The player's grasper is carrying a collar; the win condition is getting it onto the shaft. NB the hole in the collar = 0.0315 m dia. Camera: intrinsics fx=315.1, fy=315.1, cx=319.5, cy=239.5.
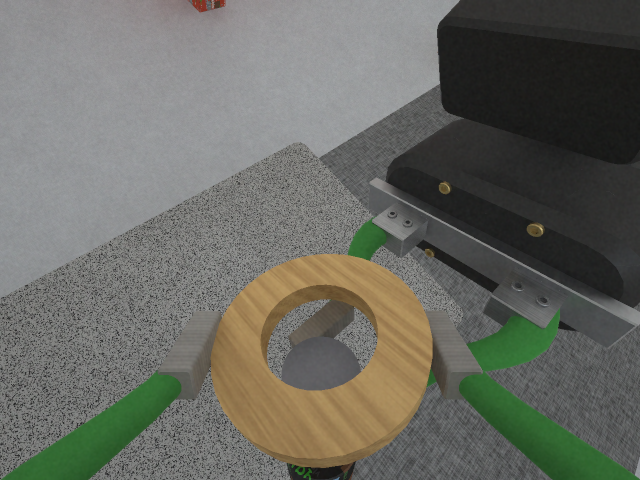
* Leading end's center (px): (321, 344)
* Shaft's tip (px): (321, 371)
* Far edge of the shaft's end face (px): (321, 336)
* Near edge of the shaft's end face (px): (320, 414)
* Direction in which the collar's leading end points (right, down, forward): [0.13, 0.74, 0.66]
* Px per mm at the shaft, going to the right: 3.6
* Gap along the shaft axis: 0.38 cm
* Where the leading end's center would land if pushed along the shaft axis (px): (321, 351)
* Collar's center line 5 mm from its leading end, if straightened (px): (321, 334)
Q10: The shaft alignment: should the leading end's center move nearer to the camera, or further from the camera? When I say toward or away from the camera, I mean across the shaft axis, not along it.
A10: Nearer
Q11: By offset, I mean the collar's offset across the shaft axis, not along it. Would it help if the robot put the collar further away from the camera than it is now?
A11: No
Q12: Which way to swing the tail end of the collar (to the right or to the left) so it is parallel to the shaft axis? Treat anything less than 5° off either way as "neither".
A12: Right
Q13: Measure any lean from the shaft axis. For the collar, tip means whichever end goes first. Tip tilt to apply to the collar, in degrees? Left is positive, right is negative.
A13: +7°
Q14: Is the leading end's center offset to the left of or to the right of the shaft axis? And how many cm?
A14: 0.01 cm right
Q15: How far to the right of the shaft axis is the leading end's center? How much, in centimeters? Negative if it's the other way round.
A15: 0.01
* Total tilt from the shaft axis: 7°
